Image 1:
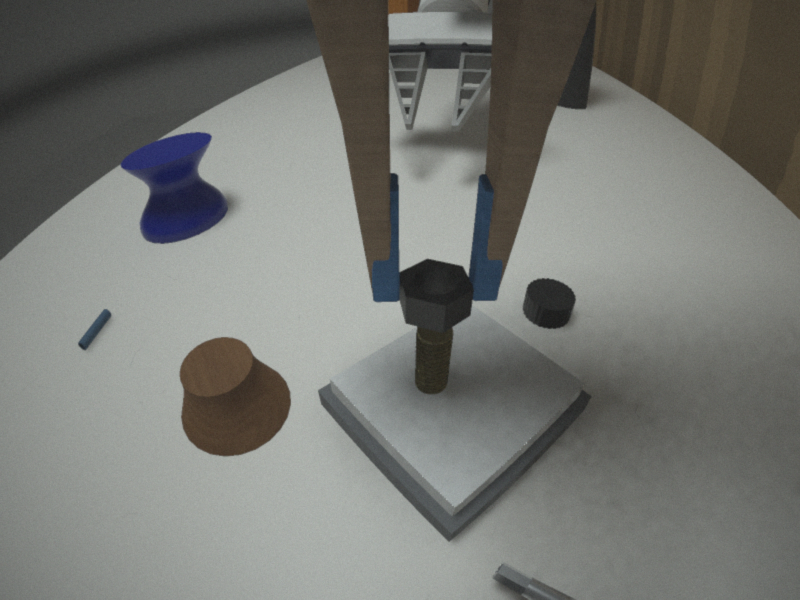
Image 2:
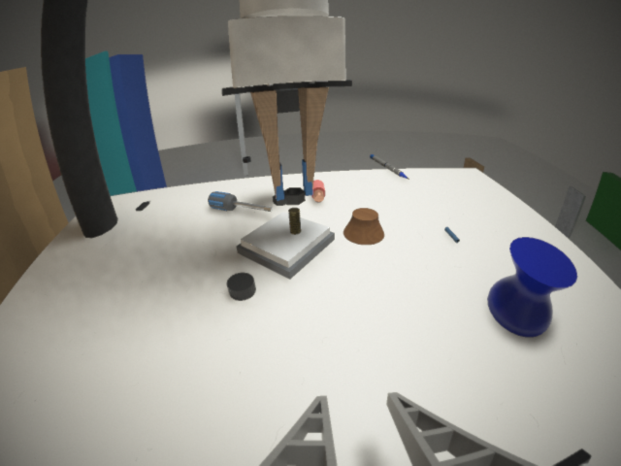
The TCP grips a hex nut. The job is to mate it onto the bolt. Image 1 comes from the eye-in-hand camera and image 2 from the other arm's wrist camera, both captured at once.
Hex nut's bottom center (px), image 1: (434, 307)
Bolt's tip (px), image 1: (435, 330)
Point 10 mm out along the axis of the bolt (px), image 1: (436, 305)
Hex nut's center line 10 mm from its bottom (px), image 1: (435, 281)
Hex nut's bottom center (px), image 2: (294, 200)
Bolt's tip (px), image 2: (294, 209)
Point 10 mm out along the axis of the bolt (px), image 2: (293, 200)
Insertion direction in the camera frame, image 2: [0.03, 0.84, 0.54]
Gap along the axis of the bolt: 9.5 mm
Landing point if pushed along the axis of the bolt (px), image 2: (294, 209)
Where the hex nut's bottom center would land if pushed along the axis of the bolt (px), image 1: (432, 330)
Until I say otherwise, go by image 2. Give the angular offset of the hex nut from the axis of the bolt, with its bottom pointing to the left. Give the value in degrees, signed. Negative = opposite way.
0
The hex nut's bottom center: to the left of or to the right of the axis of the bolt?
Right
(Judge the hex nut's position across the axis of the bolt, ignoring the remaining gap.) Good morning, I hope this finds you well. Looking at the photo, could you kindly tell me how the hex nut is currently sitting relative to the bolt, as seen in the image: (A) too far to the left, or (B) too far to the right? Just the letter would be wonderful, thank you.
B
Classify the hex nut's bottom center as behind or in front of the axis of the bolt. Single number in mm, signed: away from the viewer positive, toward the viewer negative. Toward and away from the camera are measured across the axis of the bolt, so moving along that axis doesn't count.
0.4
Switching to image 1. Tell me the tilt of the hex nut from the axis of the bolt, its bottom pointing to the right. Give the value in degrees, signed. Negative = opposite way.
0
